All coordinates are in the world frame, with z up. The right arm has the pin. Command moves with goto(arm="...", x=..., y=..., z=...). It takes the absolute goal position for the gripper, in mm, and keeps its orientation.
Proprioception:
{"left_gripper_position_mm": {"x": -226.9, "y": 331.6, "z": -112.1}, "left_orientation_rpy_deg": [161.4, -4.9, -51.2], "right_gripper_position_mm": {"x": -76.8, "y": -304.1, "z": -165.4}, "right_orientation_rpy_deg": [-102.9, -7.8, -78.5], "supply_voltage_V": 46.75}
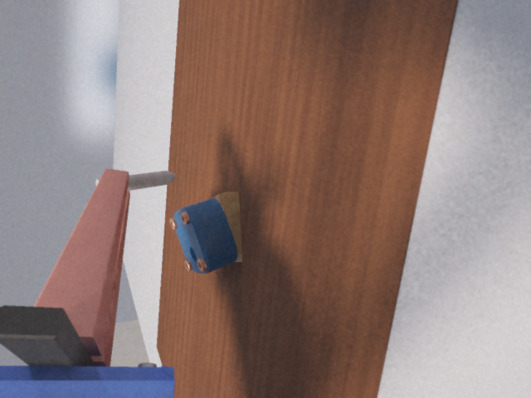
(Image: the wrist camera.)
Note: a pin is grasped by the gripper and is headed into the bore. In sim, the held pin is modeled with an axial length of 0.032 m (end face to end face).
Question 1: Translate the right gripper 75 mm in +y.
goto(arm="right", x=-76.8, y=-229.1, z=-165.4)
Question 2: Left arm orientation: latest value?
[161.4, -4.9, -51.2]
